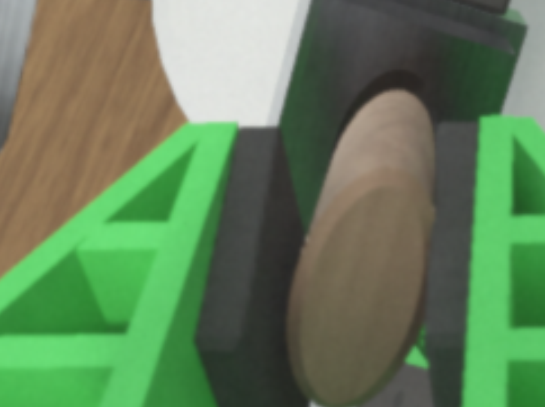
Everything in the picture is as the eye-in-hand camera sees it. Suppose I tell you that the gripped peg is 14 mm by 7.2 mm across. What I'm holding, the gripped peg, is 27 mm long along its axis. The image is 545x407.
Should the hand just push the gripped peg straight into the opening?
Yes. It's lined up and straight, so slide it straight in.
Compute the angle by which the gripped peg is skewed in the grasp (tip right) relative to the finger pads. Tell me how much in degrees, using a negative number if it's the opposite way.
-5
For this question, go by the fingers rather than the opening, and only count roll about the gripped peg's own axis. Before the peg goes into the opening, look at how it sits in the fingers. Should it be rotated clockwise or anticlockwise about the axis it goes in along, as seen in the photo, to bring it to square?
It should be rotated anticlockwise.
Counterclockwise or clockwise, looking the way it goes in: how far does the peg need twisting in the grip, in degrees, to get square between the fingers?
counterclockwise, 19 degrees
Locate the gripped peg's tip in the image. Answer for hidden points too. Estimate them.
x=378, y=182
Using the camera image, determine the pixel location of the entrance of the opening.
x=381, y=160
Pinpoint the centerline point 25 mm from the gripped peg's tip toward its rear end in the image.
x=363, y=285
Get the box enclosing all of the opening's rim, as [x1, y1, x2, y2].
[327, 69, 437, 247]
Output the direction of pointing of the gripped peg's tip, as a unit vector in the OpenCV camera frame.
[-0.08, -0.30, 0.95]
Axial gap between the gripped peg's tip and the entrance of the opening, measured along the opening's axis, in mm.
Can't tell exactly when looking along the axis: about 0 to 11 mm. A look from the side would help.
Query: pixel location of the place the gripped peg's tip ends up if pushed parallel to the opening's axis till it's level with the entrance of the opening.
x=382, y=158
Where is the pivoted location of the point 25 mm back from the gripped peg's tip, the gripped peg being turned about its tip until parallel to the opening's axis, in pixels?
x=363, y=287
